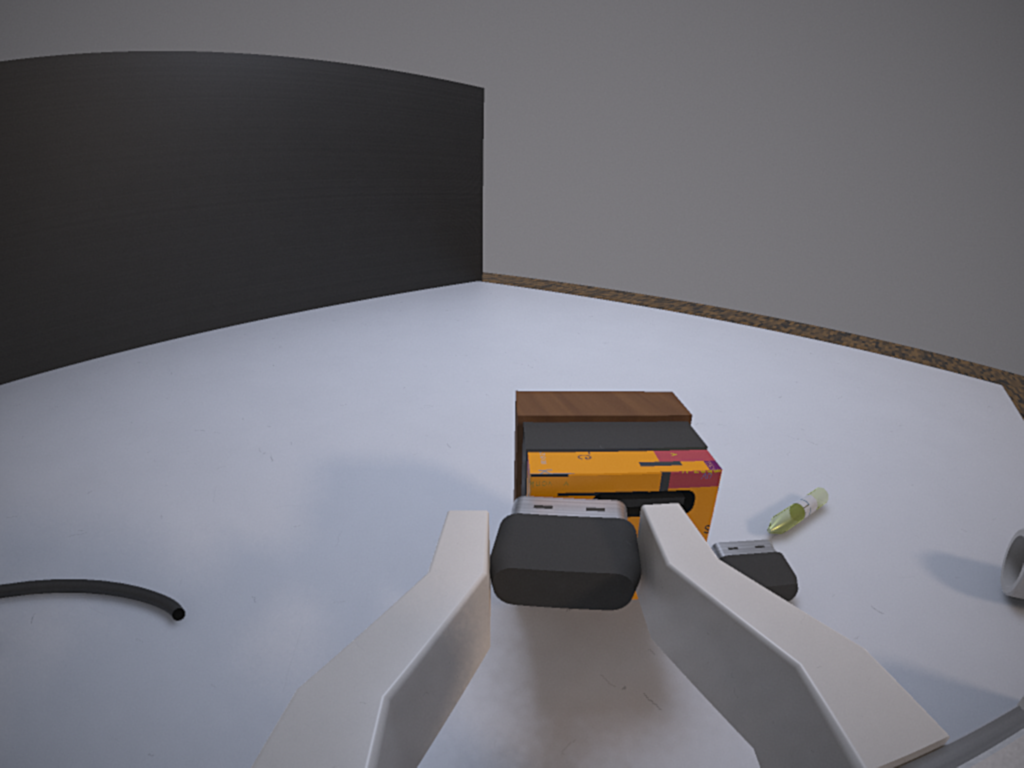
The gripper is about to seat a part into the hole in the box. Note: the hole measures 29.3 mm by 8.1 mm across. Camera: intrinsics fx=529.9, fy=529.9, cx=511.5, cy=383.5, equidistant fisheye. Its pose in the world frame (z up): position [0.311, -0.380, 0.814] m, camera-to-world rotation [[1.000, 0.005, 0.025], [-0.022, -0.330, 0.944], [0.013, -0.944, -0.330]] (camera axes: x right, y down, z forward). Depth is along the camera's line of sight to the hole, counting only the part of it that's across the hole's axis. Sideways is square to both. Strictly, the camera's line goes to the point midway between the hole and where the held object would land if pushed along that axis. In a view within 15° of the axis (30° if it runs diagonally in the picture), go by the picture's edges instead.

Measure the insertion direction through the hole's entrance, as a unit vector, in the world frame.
[0.00, 1.00, 0.00]
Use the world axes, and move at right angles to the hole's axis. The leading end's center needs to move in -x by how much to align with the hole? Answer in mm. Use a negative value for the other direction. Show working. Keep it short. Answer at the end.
Move right ≈ 19.2 mm, along [0.93, 0.00, 0.36]
Move away from the camera ≈ 8.3 mm, along [0.36, 0.00, -0.93]
x: 19.2 × 0.93 + 8.3 × 0.36 = 20.8 mm
So: -20.8
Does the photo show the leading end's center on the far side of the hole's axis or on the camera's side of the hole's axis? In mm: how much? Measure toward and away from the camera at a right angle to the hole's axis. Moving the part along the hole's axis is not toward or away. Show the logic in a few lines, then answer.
Leading end at [569, 511], hole at [644, 504]
Gap along the axis ≈ 3.8 mm
Pushed straight in, it lands at [567, 503]
Its miss has a component of 25.5 px towards the camera
Scale that way ≈ 3.09 px/mm
Offset = 25.5 / 3.09 = 8.3 mm
So: 8.3 mm to the camera's side
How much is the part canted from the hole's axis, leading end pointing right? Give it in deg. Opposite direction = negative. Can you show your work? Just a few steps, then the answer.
Leading end at [569, 511]
30 mm back along its center line: [563, 582]
If it were straight, that would be at [585, 588]
The difference has a component of 18.6 px left
At about 4.81 px/mm, that's 18.6 / 4.81 = 3.9 mm
Its back end leans asin(3.9 / 30) = 7° that way, so its leading end points right
So: 7
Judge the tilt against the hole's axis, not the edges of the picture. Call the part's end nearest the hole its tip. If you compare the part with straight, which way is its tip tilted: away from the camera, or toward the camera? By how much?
Away from the camera, 6 degrees
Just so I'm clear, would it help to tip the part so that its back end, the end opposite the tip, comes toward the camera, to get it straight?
No
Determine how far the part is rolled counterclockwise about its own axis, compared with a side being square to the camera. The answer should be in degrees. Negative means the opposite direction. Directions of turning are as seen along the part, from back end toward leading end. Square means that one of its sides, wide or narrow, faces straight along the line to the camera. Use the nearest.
1
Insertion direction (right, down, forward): [-0.02, -0.33, 0.94]
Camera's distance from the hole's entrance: 14.5 cm
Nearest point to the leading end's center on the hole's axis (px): [647, 511]
